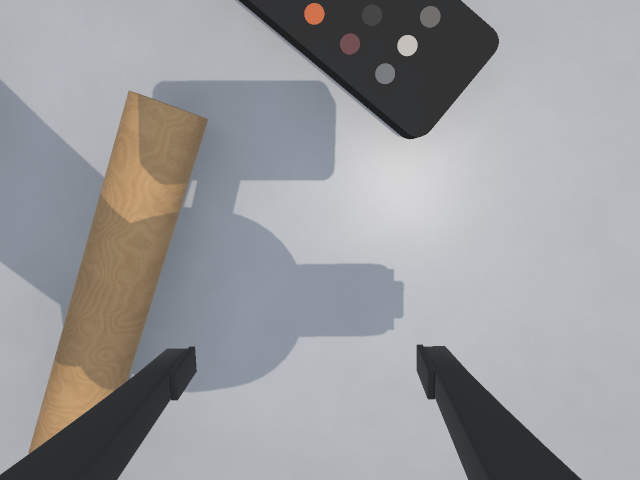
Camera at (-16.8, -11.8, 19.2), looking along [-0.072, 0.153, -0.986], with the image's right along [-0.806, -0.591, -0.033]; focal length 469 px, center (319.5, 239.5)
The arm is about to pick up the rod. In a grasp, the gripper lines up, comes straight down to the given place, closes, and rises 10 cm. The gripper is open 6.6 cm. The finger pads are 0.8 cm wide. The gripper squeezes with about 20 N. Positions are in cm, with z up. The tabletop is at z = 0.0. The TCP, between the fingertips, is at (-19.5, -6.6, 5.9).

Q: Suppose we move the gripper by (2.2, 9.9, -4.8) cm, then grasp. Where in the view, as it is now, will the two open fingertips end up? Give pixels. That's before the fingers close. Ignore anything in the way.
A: (61, 455) and (212, 455)

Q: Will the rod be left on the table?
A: Yes
